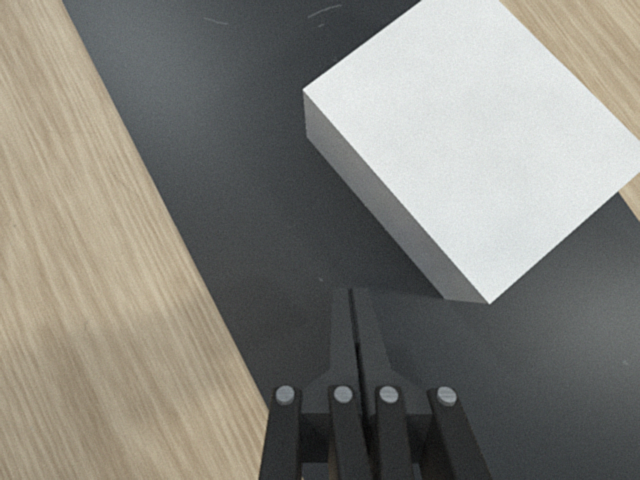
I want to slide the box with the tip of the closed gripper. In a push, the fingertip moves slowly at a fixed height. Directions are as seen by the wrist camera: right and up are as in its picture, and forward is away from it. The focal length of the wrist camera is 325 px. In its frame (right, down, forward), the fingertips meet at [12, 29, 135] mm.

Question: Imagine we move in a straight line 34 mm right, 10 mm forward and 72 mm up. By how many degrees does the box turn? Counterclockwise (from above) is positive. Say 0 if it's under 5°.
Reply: -15

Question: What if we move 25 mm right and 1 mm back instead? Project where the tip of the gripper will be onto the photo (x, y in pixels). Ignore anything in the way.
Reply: [408, 311]

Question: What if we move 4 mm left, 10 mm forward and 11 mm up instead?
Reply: [337, 280]

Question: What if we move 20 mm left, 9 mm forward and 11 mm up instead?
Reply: [302, 279]

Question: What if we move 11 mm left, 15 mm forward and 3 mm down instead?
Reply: [321, 310]

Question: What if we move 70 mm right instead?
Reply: [518, 310]

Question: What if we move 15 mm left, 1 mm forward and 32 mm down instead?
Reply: [313, 386]

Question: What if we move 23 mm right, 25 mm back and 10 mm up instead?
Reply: [423, 296]
